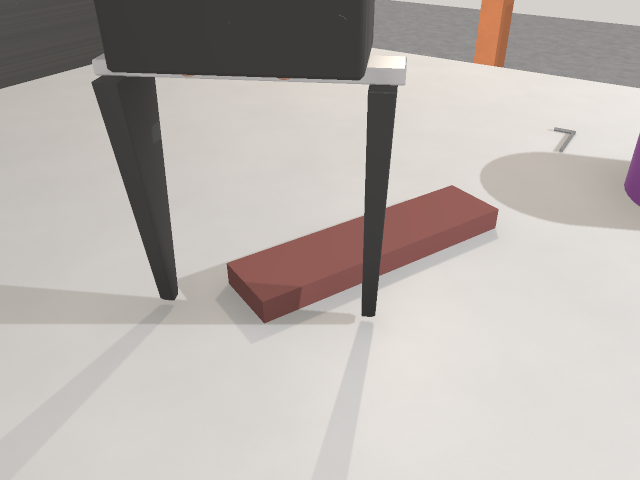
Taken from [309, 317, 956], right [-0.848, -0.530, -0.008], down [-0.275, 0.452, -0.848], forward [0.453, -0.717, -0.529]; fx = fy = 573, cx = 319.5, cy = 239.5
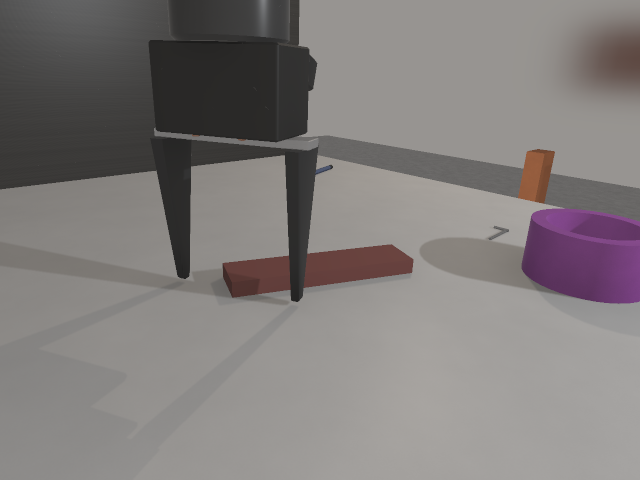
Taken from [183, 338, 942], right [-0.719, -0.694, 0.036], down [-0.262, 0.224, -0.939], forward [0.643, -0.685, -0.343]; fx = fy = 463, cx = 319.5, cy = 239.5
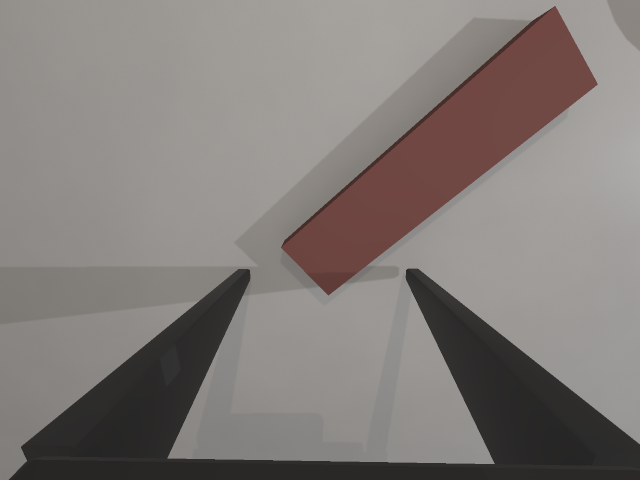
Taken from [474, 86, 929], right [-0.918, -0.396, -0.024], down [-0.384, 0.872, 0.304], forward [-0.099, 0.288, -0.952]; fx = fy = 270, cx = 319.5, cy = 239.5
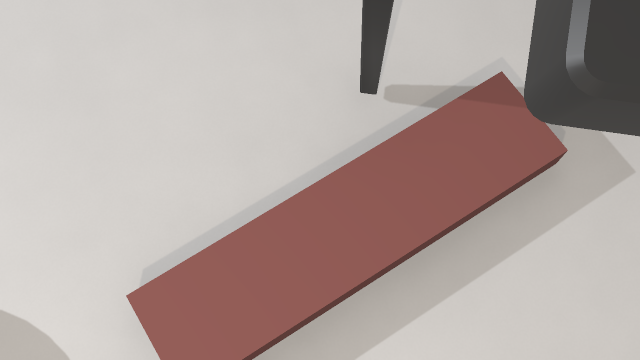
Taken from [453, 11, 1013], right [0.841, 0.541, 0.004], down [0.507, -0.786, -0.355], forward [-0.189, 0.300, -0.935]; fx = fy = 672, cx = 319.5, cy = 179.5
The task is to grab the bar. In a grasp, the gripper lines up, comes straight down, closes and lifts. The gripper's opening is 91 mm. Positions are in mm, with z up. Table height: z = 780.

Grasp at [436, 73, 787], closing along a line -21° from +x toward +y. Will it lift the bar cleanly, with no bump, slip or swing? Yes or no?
Yes
